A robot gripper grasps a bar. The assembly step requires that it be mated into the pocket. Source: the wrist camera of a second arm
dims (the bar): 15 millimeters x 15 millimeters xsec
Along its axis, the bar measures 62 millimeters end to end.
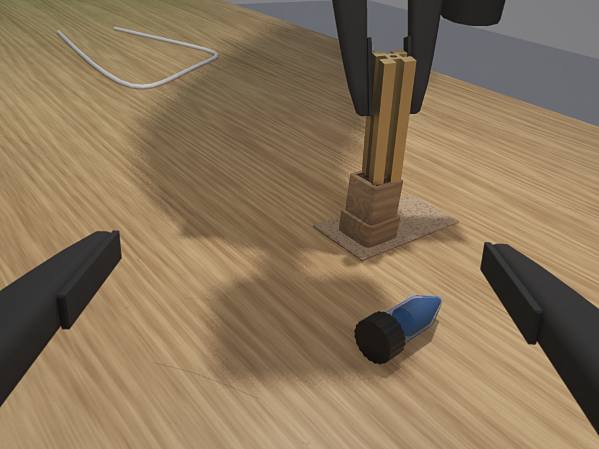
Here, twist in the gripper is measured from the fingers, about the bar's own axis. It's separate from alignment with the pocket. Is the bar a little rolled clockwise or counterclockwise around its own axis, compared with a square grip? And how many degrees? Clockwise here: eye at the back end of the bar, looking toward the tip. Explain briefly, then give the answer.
Across its tip, its midline runs from [367, 177] to [394, 173]
Square in the fingers, that would run from [366, 176] to [395, 175]
So it's rolled about 10° counterclockwise
Final answer: counterclockwise, 10 degrees
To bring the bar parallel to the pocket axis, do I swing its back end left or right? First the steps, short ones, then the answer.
Tip at [381, 175]
50 mm back along its center line: [390, 81]
If it were straight, that would be at [397, 77]
The difference has a component of 6.1 px left
At about 2.21 px/mm, that's 6.1 / 2.21 = 2.8 mm
Its back end leans asin(2.8 / 50) = 3° that way, so its tip points right
Final answer: right
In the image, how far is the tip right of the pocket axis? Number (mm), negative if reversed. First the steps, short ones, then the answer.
Tip at [381, 175], pocket at [376, 176]
Gap along the axis ≈ 1.5 mm
Pushed straight in, it lands at [380, 178]
Its miss has a component of 4.0 px right
Scale that way ≈ 1.98 px/mm
Offset = 4.0 / 1.98 = 2.0 mm
Final answer: 2.0
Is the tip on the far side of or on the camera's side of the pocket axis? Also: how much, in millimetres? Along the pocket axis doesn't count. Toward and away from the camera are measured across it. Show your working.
Tip at [381, 175], pocket at [376, 176]
Gap along the axis ≈ 1.5 mm
Pushed straight in, it lands at [380, 178]
Its miss has a component of 1.1 px towards the camera
Scale that way ≈ 0.81 px/mm
Offset = 1.1 / 0.81 = 1.4 mm
Final answer: camera's side, 1.4 mm
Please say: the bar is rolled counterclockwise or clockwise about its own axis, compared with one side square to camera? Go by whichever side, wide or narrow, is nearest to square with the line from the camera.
counterclockwise
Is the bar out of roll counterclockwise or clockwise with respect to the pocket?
clockwise
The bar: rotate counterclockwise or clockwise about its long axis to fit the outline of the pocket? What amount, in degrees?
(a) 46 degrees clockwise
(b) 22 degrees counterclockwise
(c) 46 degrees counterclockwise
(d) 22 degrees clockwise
b
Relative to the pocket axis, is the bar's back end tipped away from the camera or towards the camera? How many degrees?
towards, 7 degrees
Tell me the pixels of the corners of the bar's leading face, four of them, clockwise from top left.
[361, 170], [388, 166], [400, 181], [372, 185]
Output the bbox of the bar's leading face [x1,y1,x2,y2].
[361, 166, 400, 185]
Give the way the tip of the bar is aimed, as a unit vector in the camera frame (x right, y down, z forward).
[0.00, 0.81, 0.59]
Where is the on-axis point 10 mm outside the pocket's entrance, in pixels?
[379, 158]
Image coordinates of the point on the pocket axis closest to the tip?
[377, 174]
